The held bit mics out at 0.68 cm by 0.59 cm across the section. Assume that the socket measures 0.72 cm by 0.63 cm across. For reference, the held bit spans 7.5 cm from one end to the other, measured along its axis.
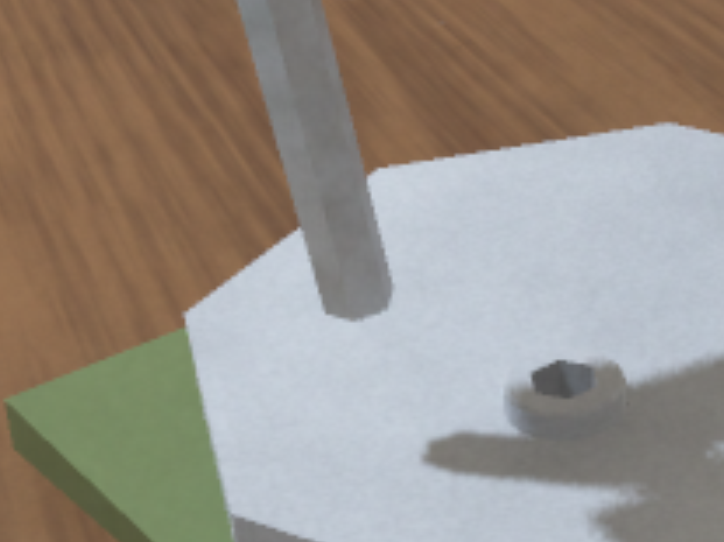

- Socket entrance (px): [563, 379]
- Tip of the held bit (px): [360, 303]
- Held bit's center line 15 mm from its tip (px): [322, 160]
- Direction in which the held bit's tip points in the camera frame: [0.10, 0.77, 0.63]
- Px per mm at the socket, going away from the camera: 5.6
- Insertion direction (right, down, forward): [0.00, 0.80, 0.60]
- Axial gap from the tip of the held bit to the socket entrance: 13.6 mm
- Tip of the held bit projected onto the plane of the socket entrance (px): [376, 424]
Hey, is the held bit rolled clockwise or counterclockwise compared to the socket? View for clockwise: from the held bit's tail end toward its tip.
Clockwise
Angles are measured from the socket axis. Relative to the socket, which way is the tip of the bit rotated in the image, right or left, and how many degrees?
Right, 6 degrees
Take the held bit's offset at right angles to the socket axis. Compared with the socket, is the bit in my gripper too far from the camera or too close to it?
It's too close to the camera.
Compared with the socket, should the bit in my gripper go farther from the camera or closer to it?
It should go farther from the camera.
